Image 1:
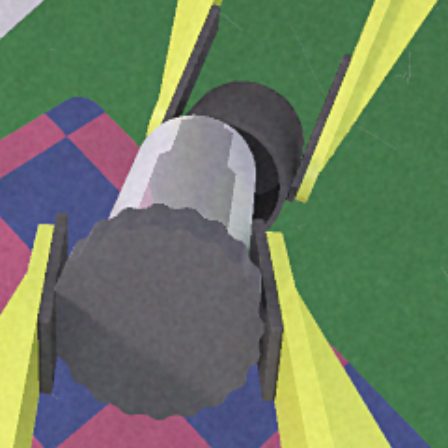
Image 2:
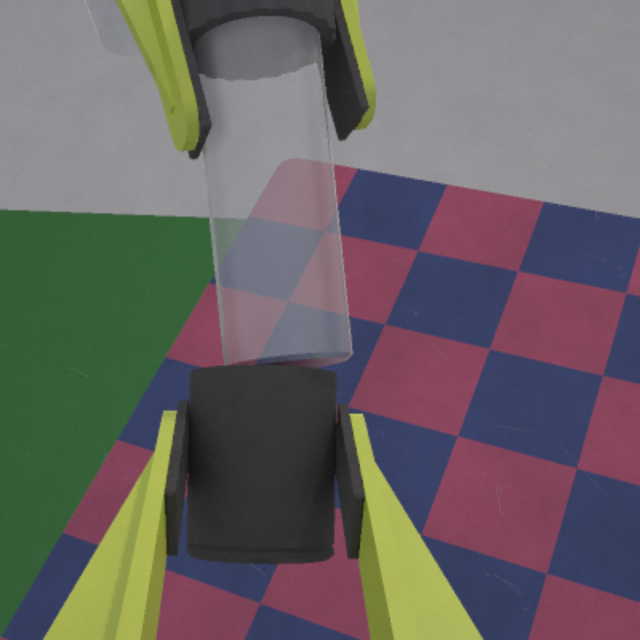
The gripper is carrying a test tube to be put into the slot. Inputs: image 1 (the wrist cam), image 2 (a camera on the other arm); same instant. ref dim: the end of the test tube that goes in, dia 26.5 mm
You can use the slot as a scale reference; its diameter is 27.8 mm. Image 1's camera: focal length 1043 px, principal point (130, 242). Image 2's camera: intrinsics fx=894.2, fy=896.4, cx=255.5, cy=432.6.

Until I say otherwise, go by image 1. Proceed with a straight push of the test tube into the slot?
Not yet. Swing the test tube's rear end 7.0° left, pivoting on its tip. Shift the test tube 5 mm right and 3 mm down in the image. Then slide it straight in.
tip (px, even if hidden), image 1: (195, 172)
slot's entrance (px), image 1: (216, 184)
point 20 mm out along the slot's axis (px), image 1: (198, 213)
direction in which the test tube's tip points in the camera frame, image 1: [0.14, -0.37, 0.92]
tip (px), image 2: (288, 366)
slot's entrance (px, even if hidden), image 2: (263, 373)
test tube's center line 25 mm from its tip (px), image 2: (276, 245)
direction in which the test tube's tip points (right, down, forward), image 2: [0.10, 0.99, -0.02]
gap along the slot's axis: 2 mm
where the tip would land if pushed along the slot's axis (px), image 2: (288, 373)
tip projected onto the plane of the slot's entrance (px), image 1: (196, 170)

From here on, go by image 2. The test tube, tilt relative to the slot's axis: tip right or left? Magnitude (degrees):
6.8° right

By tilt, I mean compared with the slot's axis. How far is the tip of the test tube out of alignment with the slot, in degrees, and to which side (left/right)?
6.8 degrees, right
